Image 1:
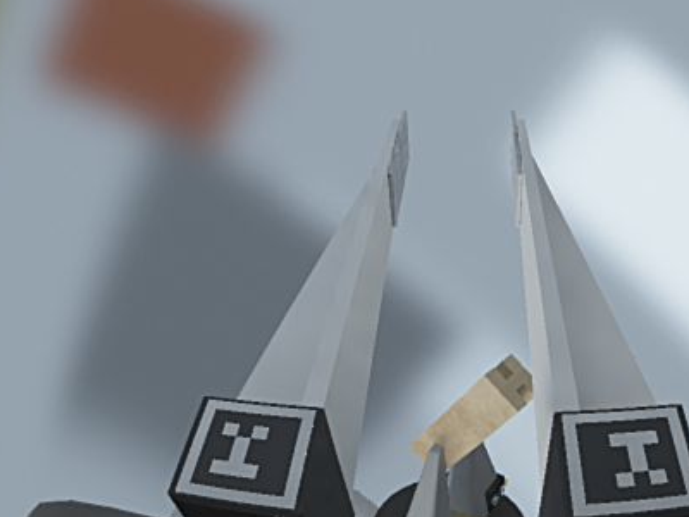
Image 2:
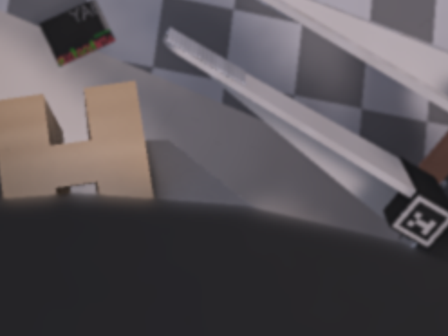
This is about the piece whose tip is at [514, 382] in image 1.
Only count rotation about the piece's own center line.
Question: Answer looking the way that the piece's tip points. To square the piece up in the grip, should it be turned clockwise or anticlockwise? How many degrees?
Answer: 8° clockwise

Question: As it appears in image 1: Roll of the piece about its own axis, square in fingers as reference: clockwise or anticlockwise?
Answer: Clockwise

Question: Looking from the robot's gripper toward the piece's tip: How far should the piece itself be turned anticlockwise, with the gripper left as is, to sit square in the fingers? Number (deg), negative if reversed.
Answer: -8

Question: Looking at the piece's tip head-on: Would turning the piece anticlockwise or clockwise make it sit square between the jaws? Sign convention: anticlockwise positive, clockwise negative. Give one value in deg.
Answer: +8

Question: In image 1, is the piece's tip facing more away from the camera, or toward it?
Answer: Toward
